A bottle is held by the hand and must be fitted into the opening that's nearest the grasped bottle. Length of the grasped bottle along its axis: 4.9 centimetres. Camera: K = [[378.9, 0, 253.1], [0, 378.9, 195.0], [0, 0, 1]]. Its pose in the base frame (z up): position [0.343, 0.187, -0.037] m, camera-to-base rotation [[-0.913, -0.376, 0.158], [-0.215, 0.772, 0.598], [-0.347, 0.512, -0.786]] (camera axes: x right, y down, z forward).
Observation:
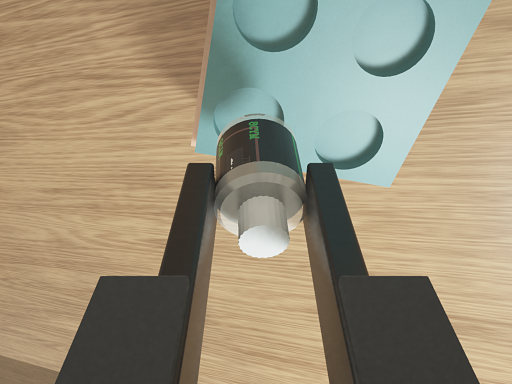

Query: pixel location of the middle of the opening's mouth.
(248, 121)

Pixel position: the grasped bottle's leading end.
(256, 144)

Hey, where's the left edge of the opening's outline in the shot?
(213, 122)

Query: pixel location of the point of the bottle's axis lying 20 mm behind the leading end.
(258, 178)

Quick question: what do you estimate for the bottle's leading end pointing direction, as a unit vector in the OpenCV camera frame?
[-0.04, -0.69, 0.72]

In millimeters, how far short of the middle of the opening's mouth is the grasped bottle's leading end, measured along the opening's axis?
26.1 mm

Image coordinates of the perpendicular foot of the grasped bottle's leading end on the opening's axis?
(248, 152)

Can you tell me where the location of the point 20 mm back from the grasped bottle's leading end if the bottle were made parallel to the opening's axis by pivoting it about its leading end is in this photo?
(256, 174)

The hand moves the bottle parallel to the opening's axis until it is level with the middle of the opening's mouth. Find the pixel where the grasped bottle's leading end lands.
(255, 115)

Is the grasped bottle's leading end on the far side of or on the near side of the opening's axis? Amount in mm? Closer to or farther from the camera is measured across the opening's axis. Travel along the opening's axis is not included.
Near side, 3.2 mm

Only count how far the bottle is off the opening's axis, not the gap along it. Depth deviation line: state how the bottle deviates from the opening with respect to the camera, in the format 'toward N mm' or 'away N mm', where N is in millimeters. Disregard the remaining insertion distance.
toward 3.2 mm

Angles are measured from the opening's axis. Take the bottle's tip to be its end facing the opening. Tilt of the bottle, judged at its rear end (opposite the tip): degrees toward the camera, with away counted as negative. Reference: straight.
-6°

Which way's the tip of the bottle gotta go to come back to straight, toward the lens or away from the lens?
Away

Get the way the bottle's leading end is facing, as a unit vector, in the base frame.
[0.41, -0.09, -0.91]

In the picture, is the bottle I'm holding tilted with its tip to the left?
Yes

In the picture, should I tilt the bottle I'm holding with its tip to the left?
No

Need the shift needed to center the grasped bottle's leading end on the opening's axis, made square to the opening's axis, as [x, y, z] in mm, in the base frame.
[2.0, 3.8, 0.8]

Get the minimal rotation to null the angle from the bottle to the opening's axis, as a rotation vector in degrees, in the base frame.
[5, 3, 2]

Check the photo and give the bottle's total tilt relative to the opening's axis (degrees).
6°
